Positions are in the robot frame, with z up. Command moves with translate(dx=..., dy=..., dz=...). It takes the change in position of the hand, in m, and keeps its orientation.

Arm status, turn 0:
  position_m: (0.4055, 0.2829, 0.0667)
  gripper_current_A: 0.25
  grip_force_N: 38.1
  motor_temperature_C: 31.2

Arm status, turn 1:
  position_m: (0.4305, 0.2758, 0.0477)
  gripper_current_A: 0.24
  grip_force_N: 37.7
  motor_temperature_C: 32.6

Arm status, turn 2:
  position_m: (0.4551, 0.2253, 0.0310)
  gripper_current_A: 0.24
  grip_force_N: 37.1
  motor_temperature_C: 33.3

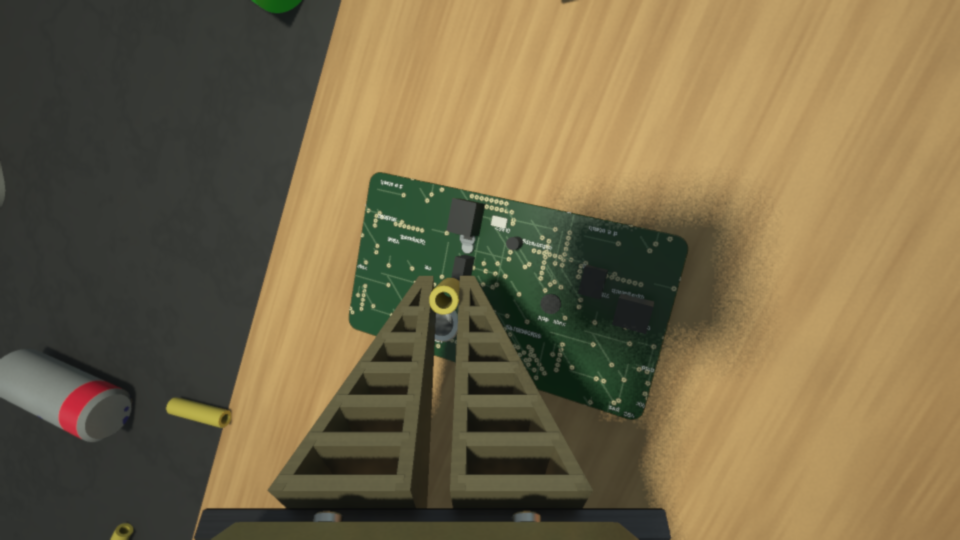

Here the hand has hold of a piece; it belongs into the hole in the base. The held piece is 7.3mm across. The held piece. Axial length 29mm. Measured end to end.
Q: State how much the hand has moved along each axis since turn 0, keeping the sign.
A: (0.0496, -0.0576, -0.0357)

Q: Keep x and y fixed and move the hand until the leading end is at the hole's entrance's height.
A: translate(dx=0.0000, dy=0.0000, dz=-0.0014)
